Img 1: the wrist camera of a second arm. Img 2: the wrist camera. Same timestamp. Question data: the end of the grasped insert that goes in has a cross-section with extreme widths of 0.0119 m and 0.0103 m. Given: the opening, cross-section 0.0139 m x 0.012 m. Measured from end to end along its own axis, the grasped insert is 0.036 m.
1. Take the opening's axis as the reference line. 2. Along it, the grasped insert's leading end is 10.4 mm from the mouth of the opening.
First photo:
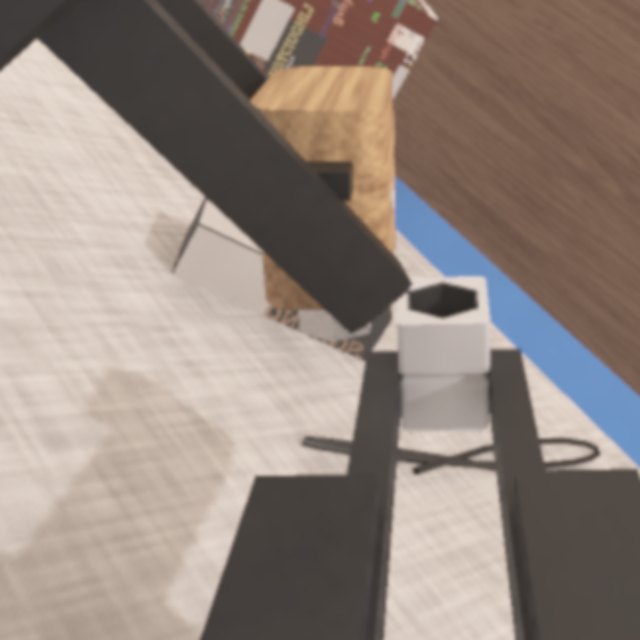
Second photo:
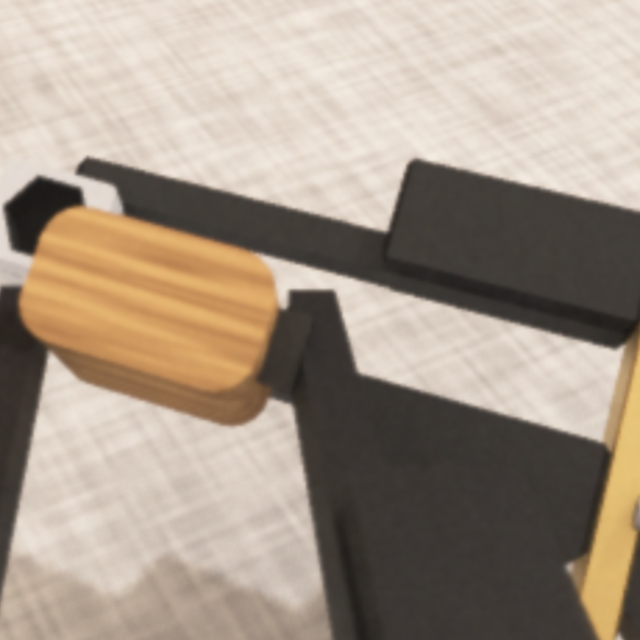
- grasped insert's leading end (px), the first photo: (337, 325)
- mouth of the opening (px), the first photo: (442, 299)
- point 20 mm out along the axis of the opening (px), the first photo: (440, 196)
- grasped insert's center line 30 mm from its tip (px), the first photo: (328, 127)
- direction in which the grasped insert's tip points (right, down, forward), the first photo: [0.00, 0.92, 0.40]
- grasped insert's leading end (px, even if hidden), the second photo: (180, 357)
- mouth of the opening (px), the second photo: (46, 218)
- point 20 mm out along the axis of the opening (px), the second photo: (24, 181)
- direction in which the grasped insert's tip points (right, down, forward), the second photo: [0.14, 0.32, 0.94]
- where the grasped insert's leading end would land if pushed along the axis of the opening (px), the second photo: (184, 369)
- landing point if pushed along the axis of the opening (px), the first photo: (341, 383)
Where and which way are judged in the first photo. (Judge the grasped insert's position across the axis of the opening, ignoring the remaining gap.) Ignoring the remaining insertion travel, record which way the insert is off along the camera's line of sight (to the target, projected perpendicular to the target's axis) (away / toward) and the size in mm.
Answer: Toward, 26.6 mm
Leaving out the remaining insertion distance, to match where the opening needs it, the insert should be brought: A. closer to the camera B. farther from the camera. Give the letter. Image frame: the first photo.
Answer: B
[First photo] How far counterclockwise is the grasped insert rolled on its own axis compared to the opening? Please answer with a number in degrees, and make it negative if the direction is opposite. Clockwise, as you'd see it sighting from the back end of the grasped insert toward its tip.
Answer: 0
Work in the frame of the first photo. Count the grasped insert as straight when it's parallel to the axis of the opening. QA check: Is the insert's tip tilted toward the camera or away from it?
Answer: The tip is tilted 3° toward the camera.
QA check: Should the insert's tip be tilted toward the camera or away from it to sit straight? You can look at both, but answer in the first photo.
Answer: The tip should be tilted 3° away from the camera.
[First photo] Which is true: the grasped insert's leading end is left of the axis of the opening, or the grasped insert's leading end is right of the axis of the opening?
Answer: left
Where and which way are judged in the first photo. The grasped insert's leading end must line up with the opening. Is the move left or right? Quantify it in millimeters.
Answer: right, 17.5 mm
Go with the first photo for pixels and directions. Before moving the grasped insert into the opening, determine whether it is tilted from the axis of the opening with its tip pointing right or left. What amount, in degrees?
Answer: left, 1 deg
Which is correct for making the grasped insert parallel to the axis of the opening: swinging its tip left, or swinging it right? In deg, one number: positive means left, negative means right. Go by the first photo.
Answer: -1
